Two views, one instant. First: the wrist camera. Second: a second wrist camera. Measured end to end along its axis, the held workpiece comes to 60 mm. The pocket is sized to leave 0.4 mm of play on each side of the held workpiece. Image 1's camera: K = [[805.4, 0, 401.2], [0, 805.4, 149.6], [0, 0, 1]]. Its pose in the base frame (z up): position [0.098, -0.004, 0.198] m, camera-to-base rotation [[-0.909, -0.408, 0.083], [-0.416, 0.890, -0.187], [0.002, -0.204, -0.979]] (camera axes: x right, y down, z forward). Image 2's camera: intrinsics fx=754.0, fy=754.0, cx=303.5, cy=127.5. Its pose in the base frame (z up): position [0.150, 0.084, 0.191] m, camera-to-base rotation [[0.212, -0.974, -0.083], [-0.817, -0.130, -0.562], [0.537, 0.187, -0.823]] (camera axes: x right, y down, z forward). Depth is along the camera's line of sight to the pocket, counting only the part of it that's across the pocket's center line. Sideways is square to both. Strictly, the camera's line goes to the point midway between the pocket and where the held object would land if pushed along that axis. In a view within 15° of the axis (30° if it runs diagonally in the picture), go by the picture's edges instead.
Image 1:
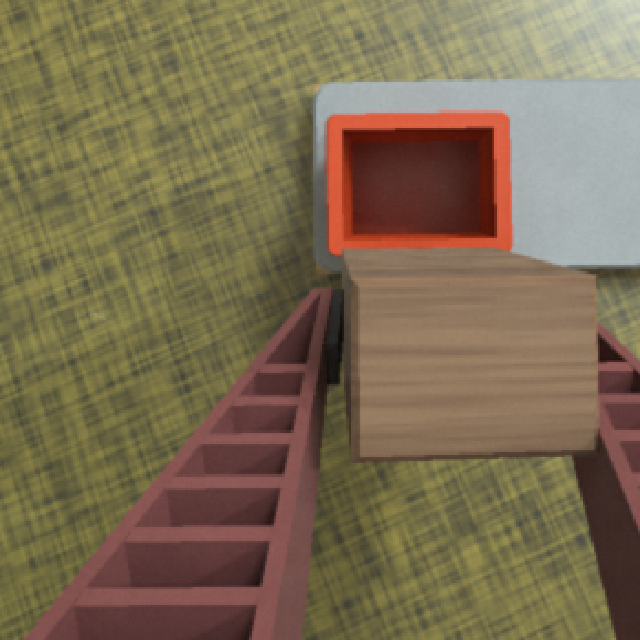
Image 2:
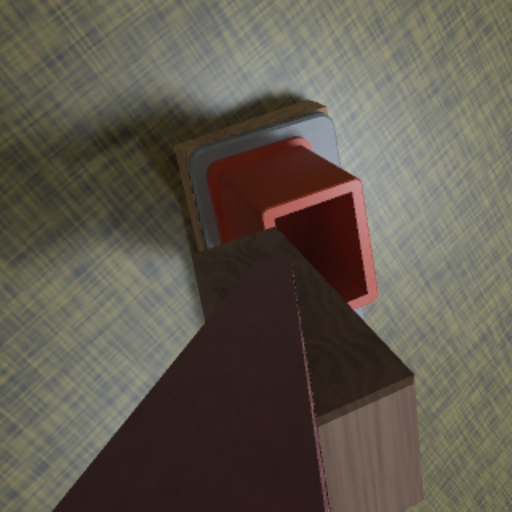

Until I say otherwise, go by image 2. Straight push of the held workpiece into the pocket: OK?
No. Swing the held workpiece's back end 3° toward the top of the picture and 4° to the near side, pivoting on its tip. Move the held workpiece 19 mm toward the top of the picture and 11 mm to the far side. Then guide it straight in.

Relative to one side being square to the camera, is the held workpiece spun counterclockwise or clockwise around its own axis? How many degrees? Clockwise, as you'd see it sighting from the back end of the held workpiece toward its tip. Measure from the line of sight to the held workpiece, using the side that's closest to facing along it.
Clockwise, 21°
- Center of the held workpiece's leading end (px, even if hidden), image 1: (418, 302)
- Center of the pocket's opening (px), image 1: (418, 183)
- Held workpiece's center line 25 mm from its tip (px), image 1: (436, 322)
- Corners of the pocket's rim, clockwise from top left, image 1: (341, 129), (494, 127), (496, 238), (342, 240)
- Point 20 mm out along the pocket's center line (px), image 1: (422, 179)
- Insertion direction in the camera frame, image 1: [0.00, 0.07, 1.00]
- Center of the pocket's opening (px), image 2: (323, 258)
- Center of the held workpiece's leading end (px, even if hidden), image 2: (241, 290)
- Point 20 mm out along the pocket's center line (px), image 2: (363, 292)
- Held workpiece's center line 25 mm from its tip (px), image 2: (285, 350)
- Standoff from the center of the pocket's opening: 1 mm
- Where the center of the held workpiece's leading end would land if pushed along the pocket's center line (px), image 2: (239, 287)
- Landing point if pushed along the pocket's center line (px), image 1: (418, 301)

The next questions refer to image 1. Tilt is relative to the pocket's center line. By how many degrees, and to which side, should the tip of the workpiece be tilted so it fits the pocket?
5° to the right

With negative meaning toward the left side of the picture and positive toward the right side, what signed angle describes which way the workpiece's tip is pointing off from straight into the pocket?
-5°

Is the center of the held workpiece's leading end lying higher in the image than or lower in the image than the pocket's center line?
Lower

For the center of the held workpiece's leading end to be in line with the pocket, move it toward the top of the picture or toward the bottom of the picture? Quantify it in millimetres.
Up, 22 mm
